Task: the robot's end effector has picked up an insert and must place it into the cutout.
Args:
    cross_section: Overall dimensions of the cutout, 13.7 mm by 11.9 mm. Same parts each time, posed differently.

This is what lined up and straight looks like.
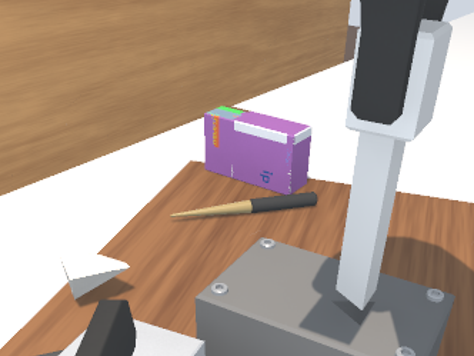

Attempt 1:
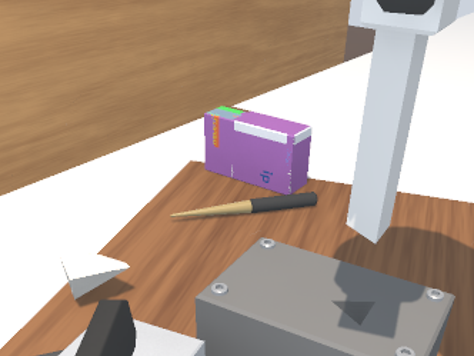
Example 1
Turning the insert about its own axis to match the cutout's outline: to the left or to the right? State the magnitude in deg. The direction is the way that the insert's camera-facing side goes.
0°

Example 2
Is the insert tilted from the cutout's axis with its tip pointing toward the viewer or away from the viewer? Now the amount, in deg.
0°

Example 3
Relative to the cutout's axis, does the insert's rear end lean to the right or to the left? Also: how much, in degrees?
0°

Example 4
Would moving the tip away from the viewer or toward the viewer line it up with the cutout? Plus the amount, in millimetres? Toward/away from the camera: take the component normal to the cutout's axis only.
0.1 mm toward
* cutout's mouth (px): (355, 309)

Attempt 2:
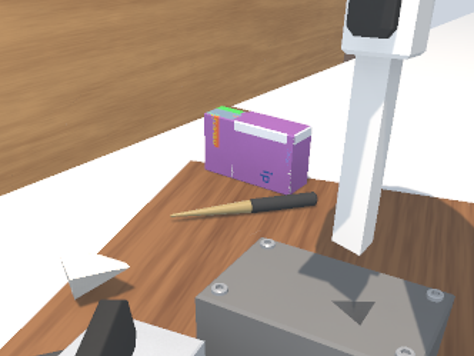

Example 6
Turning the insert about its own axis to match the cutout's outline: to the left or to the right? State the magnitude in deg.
1° left

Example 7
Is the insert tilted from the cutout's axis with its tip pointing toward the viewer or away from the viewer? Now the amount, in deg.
7° toward

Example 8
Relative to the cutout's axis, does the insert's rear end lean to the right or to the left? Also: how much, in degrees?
1° left

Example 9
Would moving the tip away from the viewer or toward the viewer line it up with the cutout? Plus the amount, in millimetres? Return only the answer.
4.8 mm toward
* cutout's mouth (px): (355, 309)

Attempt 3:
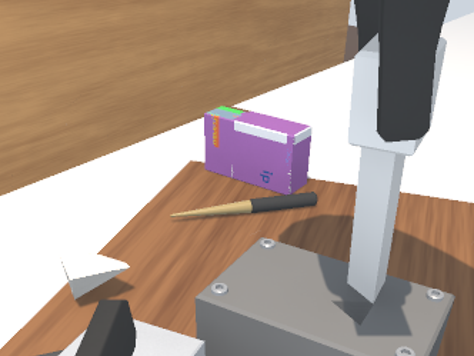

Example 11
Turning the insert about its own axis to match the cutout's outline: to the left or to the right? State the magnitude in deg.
2° left

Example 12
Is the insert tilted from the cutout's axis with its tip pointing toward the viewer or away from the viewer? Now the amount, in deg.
7° away

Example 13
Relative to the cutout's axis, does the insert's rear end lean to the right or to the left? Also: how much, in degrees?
2° left

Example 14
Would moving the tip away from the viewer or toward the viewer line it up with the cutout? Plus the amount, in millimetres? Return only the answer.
10.7 mm toward
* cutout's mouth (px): (355, 309)

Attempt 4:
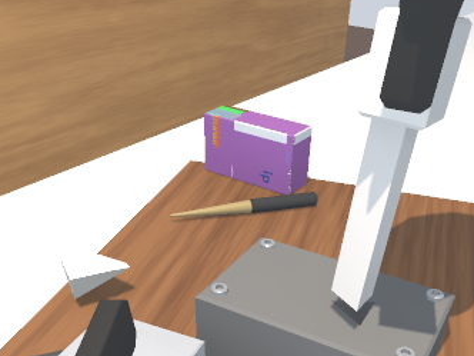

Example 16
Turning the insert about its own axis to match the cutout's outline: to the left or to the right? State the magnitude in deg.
3° right

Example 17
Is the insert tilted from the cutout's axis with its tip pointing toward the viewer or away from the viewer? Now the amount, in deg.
6° toward

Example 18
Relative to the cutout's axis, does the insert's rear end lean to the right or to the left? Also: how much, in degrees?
4° right

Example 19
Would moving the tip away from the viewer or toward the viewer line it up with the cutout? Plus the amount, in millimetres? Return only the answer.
5.1 mm away
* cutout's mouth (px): (355, 309)

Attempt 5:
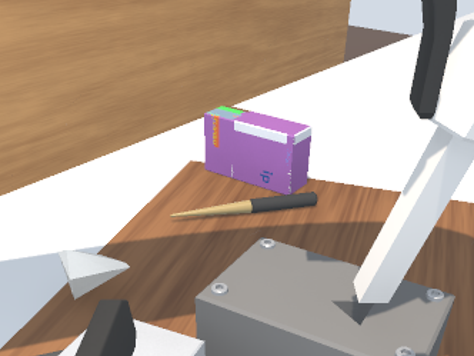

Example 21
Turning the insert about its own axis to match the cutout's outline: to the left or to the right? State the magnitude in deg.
33° right

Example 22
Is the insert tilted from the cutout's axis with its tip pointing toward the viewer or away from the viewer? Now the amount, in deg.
8° toward

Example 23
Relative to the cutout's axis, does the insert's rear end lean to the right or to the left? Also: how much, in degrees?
17° right

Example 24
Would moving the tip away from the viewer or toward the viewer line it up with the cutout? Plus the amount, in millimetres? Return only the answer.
0.6 mm away
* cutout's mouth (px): (355, 309)

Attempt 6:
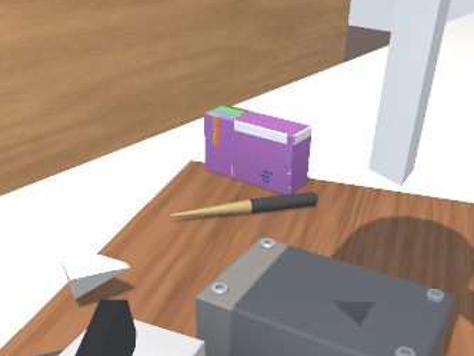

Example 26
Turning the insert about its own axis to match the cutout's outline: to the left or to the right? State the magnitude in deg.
2° left

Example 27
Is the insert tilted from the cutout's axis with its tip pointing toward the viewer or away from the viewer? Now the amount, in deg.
0°

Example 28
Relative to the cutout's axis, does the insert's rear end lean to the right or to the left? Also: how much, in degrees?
0°

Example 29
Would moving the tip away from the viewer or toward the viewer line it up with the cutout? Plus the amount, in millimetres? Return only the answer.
4.1 mm toward
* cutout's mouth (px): (355, 309)

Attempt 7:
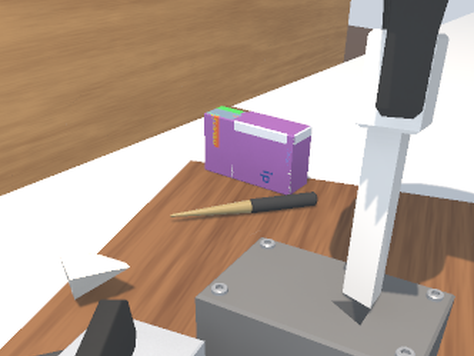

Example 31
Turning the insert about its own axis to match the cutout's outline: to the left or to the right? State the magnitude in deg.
2° left

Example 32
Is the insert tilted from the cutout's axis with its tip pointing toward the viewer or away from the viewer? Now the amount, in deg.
10° toward

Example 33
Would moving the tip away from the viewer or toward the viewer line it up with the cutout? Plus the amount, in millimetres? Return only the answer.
4.8 mm toward
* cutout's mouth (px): (355, 309)
